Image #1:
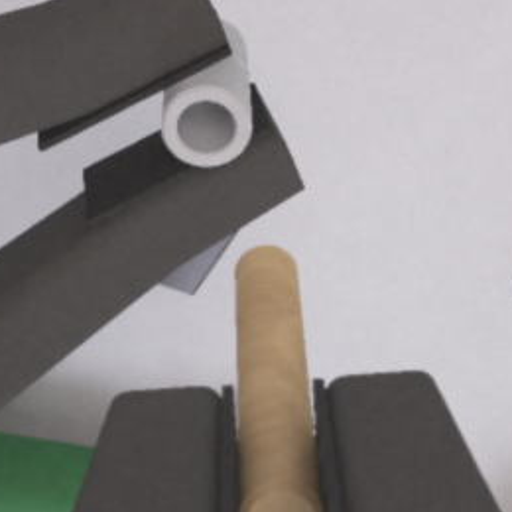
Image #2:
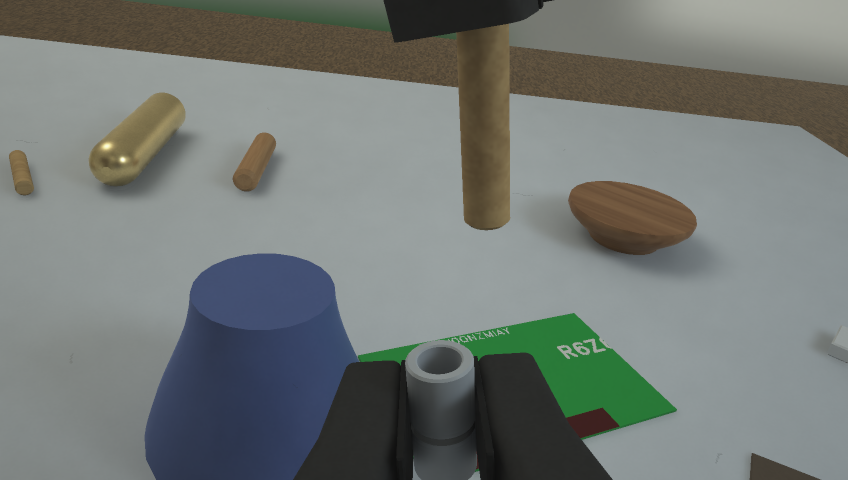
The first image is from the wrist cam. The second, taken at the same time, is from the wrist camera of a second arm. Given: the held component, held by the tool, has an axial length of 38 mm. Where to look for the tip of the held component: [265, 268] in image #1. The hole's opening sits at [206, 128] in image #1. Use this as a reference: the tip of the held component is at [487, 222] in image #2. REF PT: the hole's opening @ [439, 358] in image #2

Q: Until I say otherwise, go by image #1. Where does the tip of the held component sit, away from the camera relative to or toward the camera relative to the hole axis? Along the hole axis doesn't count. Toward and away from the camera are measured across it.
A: away
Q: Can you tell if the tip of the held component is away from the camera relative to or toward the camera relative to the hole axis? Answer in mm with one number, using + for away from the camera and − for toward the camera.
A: +6
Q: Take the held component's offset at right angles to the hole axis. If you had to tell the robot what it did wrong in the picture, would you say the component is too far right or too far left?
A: I'd say it's too far right.
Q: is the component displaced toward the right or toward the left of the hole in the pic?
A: toward the right
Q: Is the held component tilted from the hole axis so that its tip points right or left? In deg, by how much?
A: right, 0.1°
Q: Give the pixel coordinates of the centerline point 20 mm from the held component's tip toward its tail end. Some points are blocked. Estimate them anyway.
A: [273, 382]
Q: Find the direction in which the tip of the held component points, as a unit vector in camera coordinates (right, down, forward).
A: [-0.07, -0.46, 0.89]
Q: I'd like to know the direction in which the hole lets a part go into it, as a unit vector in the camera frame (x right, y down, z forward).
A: [-0.07, -0.46, 0.88]
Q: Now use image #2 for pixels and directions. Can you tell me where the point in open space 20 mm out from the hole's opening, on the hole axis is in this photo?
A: [432, 248]
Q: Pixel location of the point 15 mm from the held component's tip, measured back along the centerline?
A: [484, 124]
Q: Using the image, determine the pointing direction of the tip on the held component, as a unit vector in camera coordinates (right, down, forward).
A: [0.06, 0.89, 0.45]
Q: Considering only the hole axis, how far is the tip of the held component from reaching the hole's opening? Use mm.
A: 22 mm
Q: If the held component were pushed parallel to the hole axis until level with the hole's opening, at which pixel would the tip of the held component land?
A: [488, 344]
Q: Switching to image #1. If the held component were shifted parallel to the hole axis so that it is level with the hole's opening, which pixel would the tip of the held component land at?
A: [259, 170]
